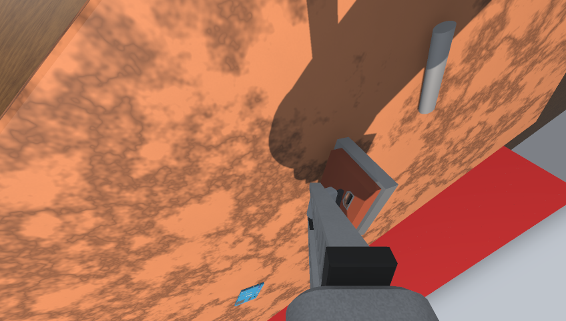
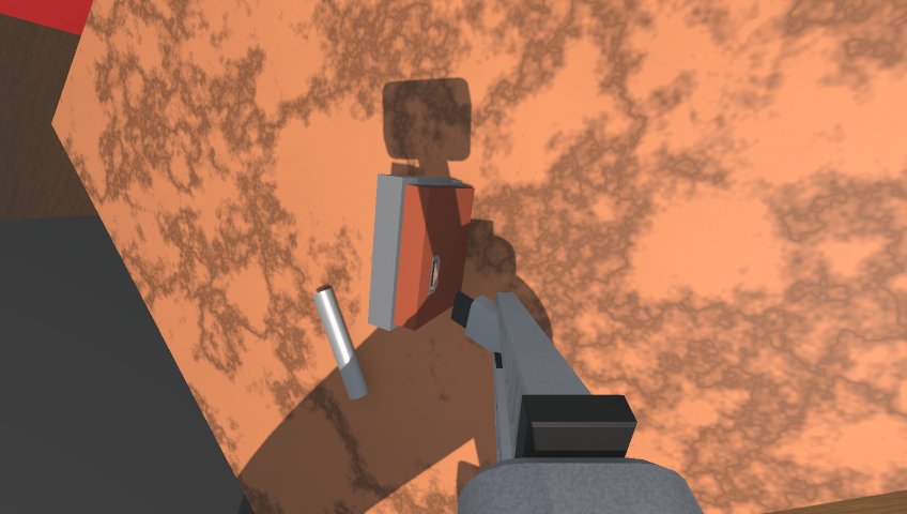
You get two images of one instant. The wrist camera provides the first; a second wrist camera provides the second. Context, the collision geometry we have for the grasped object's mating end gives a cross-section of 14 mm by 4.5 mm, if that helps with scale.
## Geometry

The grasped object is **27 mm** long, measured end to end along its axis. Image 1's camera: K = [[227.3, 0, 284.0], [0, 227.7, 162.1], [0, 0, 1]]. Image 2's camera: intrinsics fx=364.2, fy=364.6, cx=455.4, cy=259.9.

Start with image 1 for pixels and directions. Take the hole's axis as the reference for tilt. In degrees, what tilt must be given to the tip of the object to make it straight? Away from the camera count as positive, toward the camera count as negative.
-15°
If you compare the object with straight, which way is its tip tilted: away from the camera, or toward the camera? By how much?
Away from the camera, 15 degrees
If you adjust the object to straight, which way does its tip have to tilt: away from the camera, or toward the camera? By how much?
Toward the camera, 15 degrees
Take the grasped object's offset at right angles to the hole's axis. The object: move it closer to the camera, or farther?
Farther
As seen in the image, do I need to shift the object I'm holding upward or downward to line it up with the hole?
downward
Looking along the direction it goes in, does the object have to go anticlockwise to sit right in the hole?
No
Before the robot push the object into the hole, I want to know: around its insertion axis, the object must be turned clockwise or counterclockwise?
Clockwise
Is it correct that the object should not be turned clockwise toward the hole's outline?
No
